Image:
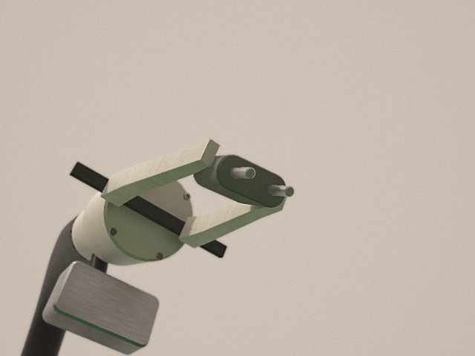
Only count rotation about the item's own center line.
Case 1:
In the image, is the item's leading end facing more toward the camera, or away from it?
Toward
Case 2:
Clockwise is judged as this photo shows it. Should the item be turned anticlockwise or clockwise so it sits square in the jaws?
Clockwise
